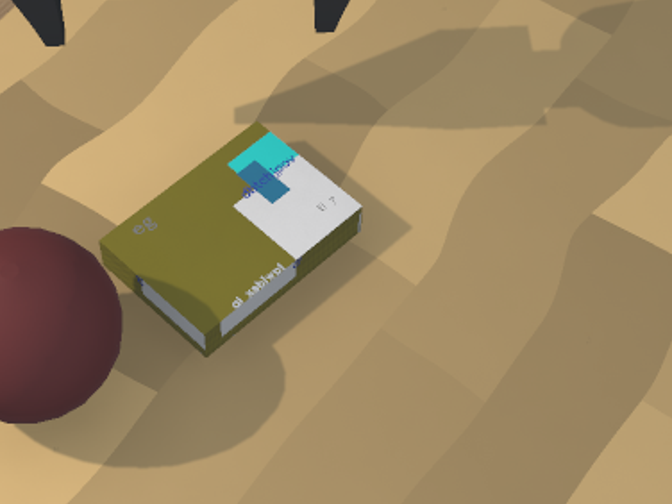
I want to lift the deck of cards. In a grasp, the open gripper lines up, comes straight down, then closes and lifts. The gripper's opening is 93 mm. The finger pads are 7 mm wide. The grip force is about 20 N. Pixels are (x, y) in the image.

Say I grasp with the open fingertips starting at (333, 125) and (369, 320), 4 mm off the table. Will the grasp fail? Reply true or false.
true
